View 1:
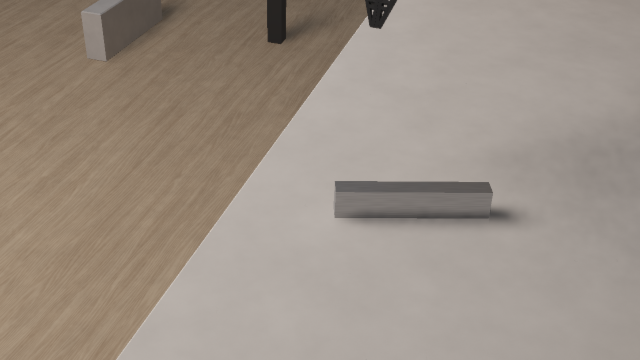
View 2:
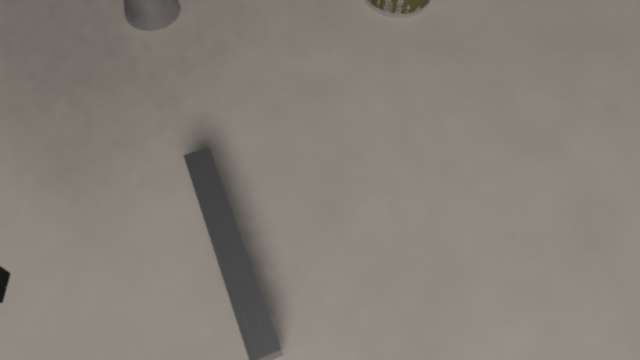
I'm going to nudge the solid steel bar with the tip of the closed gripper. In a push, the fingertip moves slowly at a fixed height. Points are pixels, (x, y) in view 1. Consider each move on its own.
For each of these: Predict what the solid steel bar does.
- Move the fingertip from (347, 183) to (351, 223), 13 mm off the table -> It slides, and turns counterclockwise by about 30° (seen from above).
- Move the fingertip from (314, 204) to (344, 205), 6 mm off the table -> It slides along with almost no turn.
